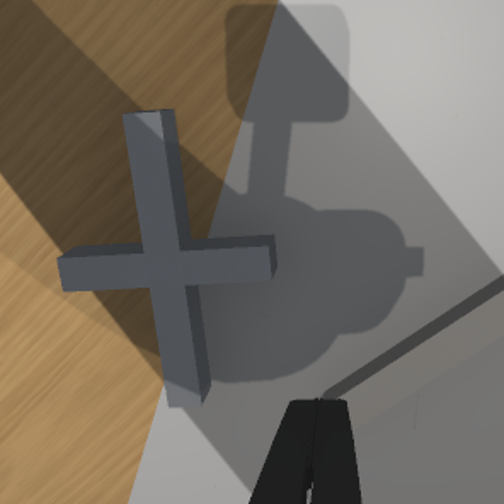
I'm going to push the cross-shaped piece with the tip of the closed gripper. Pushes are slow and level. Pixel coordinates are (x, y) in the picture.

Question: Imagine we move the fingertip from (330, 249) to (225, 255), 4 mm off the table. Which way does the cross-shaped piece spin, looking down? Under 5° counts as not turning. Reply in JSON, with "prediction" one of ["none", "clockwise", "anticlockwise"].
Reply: {"prediction": "none"}
